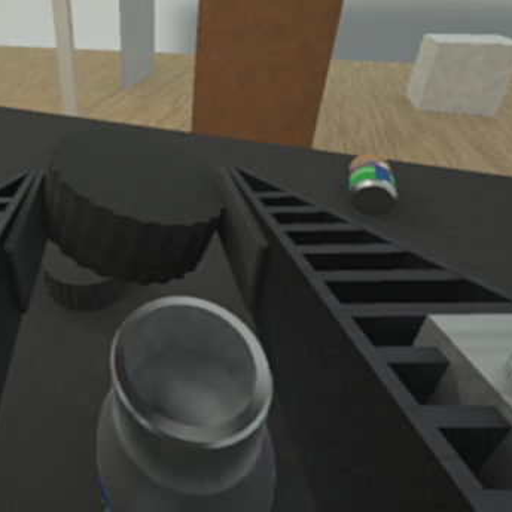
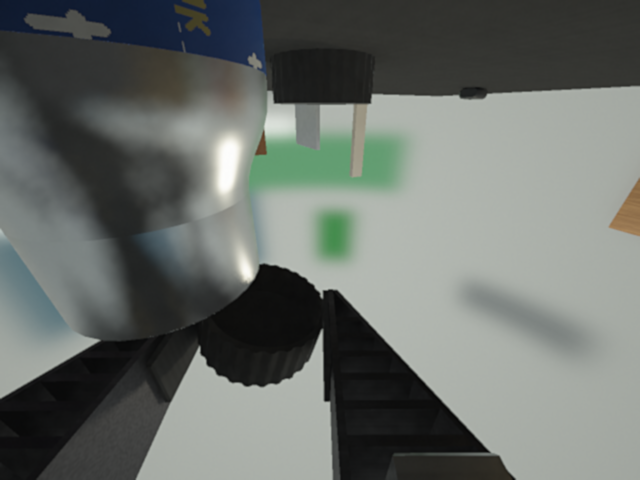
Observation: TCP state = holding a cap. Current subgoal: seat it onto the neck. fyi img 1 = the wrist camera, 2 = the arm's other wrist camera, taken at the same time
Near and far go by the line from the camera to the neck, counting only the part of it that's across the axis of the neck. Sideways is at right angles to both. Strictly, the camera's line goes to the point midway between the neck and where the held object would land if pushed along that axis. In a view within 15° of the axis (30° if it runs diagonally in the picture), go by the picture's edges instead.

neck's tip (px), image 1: [188, 355]
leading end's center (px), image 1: [123, 219]
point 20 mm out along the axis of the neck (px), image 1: [193, 294]
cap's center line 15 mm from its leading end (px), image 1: [138, 171]
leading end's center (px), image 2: [267, 299]
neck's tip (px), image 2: [176, 274]
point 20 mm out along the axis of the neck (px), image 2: [197, 334]
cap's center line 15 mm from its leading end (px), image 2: [261, 328]
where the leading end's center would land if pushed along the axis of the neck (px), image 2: [259, 234]
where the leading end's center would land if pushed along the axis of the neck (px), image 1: [126, 291]

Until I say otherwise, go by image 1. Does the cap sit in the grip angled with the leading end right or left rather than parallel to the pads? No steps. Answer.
left

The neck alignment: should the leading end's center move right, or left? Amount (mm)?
right, 16.5 mm

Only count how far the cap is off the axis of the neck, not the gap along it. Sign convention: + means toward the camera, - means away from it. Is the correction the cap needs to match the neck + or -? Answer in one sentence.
The correction is +.

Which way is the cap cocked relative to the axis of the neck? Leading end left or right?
left

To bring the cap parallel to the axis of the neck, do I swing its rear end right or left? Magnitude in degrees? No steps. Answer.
left, 15.7 degrees
